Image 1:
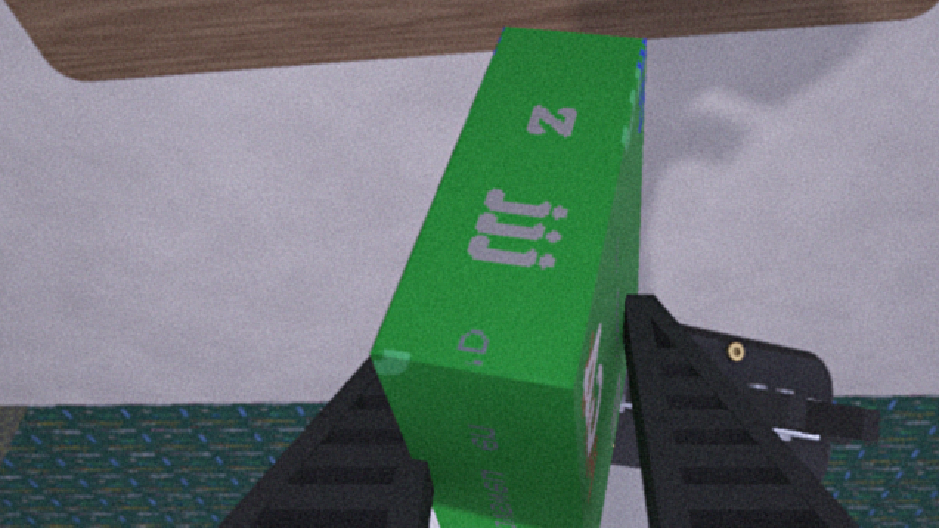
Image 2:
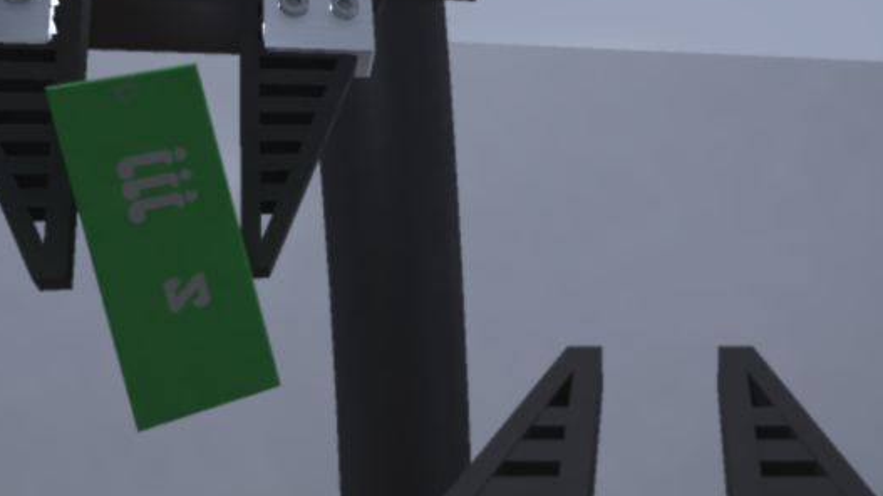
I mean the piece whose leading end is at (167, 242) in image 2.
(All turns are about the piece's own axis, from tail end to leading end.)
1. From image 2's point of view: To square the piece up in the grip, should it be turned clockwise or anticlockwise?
clockwise

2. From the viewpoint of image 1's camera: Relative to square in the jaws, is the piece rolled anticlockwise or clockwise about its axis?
clockwise

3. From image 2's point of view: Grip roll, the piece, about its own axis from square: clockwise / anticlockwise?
anticlockwise
